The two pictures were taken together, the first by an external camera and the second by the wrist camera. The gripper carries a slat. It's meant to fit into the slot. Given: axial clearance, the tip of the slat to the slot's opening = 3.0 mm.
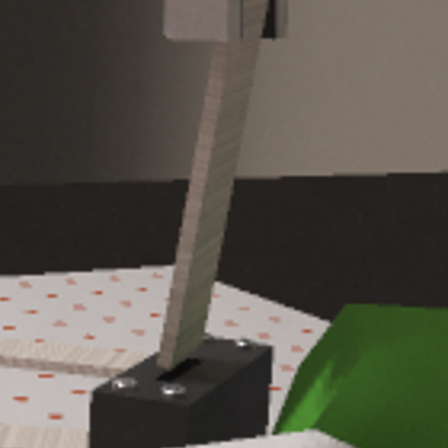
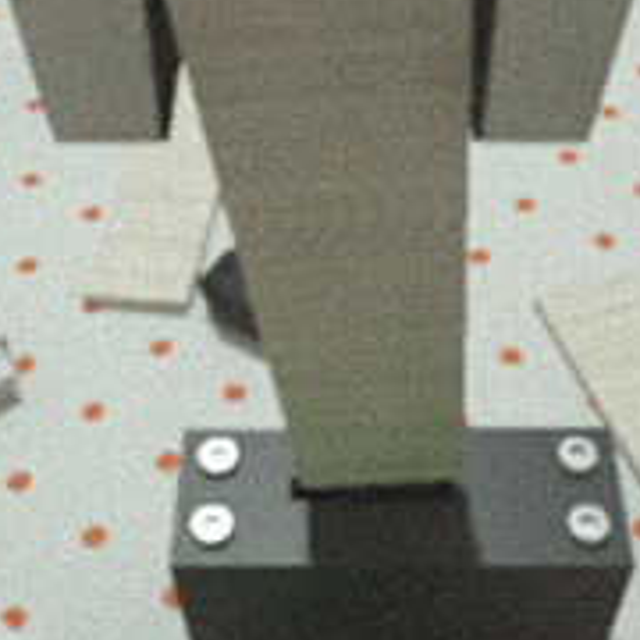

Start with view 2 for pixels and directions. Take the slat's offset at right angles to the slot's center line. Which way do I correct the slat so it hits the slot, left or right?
left
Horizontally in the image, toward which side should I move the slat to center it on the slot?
The left.
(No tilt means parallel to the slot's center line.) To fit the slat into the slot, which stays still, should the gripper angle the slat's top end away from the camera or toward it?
Angle the top end 8 degrees away from the camera.
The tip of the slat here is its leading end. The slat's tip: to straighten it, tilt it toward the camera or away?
Toward, by 8°.
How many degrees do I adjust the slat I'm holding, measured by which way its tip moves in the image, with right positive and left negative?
-3°
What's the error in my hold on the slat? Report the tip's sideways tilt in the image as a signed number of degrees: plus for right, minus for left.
3°
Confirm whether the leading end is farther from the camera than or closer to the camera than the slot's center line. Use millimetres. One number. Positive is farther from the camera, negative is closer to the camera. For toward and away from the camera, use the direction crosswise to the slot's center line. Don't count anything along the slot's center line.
0.7
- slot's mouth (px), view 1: [179, 369]
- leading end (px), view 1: [179, 354]
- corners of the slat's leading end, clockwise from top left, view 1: [156, 366], [189, 339], [202, 343], [170, 370]
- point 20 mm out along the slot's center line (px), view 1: [185, 281]
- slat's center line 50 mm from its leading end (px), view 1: [220, 137]
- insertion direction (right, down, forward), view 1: [-0.09, 0.97, 0.23]
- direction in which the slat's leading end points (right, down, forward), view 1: [-0.21, 0.92, 0.32]
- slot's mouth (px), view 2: [372, 488]
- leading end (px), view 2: [382, 472]
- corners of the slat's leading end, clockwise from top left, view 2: [301, 465], [462, 457], [464, 480], [301, 488]
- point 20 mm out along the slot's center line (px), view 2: [372, 401]
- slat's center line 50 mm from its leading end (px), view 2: [354, 258]
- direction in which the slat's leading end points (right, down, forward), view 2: [0.10, 0.54, 0.83]
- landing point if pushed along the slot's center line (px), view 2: [382, 484]
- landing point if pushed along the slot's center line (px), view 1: [179, 367]
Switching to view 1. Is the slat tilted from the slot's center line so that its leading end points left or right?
left
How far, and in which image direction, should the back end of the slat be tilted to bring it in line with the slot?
6° to the left
